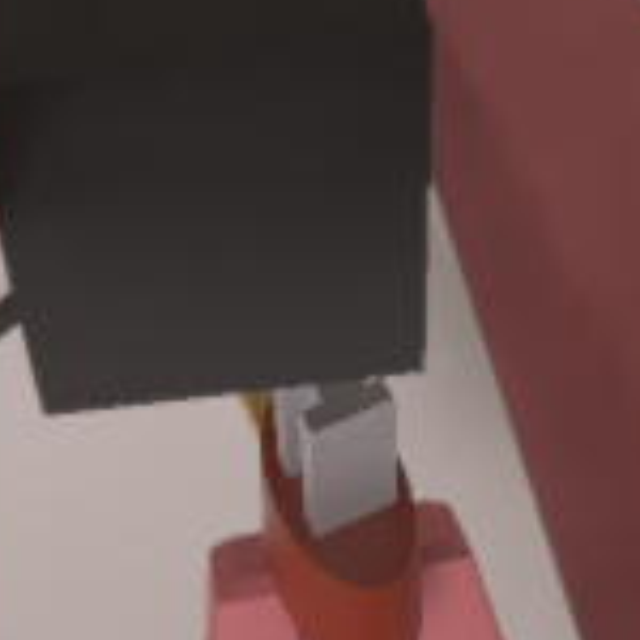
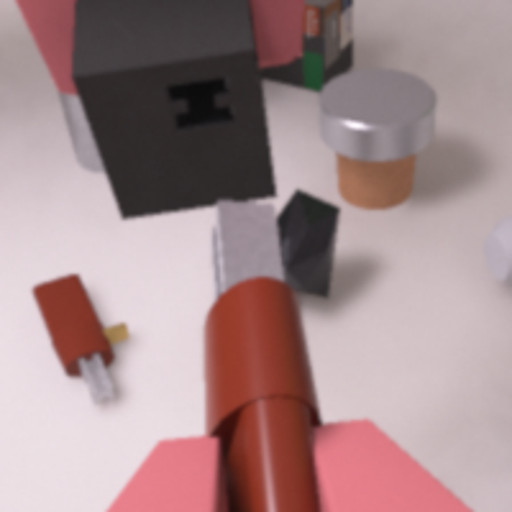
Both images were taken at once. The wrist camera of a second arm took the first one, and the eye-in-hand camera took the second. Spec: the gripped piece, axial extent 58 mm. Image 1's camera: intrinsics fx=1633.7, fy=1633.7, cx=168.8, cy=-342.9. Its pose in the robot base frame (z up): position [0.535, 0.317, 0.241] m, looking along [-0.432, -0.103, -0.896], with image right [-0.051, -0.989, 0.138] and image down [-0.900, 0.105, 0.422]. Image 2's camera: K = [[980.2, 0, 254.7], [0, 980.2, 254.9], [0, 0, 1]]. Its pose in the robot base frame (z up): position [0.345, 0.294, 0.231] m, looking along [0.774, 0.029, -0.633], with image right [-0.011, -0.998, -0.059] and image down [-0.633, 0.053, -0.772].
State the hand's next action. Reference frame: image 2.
Roll the gripped piece 17° counterclockwise, as seen from its back end. Move the gripped piece 3.7 mm left and 2.2 mm toward the camera. Then push it straight in.
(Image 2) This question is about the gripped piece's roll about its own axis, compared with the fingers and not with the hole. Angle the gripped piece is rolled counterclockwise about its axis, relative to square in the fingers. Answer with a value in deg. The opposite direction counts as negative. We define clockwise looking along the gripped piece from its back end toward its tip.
-13
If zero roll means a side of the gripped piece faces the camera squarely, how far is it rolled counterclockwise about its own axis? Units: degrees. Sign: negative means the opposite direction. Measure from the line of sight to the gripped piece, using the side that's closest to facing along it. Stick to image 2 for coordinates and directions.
-13
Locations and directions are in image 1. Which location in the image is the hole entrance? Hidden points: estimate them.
(277, 271)
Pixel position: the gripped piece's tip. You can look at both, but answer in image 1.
(332, 376)
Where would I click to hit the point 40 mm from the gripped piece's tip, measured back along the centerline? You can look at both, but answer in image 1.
(342, 617)
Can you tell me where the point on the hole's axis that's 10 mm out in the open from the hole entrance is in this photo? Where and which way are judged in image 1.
(283, 354)
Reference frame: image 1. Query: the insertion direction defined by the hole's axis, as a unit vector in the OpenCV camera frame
[-0.08, -0.79, -0.61]
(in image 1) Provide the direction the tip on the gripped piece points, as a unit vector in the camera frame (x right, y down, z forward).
[-0.08, -0.79, -0.61]
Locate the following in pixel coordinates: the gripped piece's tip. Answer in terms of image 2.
(241, 220)
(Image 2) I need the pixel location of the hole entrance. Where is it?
(201, 105)
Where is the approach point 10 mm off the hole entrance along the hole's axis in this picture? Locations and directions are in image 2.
(205, 160)
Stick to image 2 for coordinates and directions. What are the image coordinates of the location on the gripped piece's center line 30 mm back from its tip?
(263, 445)
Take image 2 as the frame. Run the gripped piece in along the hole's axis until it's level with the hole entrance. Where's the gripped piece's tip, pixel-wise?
(230, 115)
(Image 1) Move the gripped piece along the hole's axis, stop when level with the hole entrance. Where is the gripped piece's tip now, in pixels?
(326, 229)
